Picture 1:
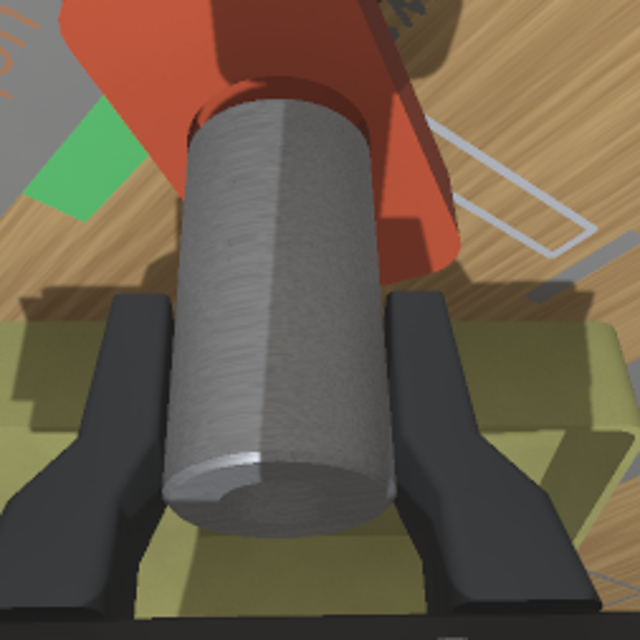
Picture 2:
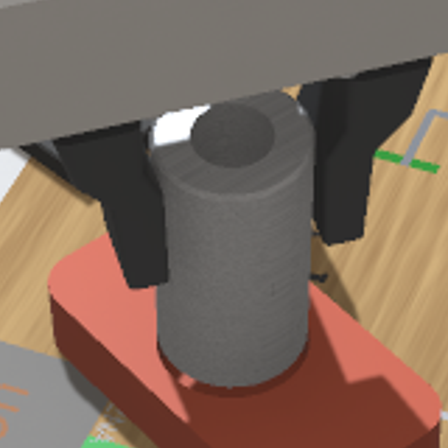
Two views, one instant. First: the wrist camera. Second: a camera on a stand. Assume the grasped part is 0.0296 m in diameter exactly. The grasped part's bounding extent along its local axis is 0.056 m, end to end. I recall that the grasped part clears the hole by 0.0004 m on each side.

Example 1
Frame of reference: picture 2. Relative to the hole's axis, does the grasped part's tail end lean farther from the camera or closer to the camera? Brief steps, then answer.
If it were straight, the grasped part would be seen about 42° from end-on
It's seen about 37° from end-on
Its tail end leans 42 - 37 = 5° closer to the camera, so its tip points farther from the camera
So: closer
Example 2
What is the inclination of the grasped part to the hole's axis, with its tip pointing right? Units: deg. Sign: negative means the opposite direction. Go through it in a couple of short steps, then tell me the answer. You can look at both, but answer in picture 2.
Tip at (232, 326)
50 mm back along its center line: (232, 157)
If it were straight, that would be at (225, 140)
The difference has a component of 6.2 px right
At about 5.54 px/mm, that's 6.2 / 5.54 = 1.1 mm
Its tail end leans asin(1.1 / 50) = 1° that way, so its tip points left
So: -1
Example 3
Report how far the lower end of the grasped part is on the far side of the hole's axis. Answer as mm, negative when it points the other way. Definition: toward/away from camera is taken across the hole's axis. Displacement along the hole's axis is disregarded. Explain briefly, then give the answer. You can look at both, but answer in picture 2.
Picture 2: tip at (232, 326), hole at (233, 339)
Picture 1: tip at (278, 162), hole at (278, 147)
Let g be the gap along the axis, d the offset away from picture 2's camera, and s the offset to the right in picture 2
s ≈ -0.1 mm
In picture 2 it looks 2.6 mm out along the axis: 0.67 g + 0.74 d = 2.6
In picture 1 it looks 2.4 mm out along the axis: 0.69 g - 0.7 d + 0.17 s = 2.4
Solving: g = 3.7 mm, d = 0.2 mm
So: 0.2
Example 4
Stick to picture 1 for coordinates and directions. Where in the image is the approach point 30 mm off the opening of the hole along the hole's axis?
(279, 294)
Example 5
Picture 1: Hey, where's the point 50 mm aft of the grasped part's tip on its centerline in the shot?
(279, 459)
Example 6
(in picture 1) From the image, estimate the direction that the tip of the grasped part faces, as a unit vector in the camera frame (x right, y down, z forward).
[-0.01, -0.81, 0.59]
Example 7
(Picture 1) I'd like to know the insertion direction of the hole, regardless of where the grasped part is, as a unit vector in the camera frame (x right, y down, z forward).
[-0.01, -0.75, 0.66]
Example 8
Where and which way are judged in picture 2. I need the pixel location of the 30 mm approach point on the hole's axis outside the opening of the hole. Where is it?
(229, 232)
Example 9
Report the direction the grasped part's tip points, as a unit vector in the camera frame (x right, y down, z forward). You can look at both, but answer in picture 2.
[0.01, 0.59, 0.81]
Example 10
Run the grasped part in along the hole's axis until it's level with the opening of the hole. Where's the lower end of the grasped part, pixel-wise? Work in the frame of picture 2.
(232, 338)
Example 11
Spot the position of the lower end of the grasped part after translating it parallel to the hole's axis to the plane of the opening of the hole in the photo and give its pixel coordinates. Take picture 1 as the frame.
(278, 147)
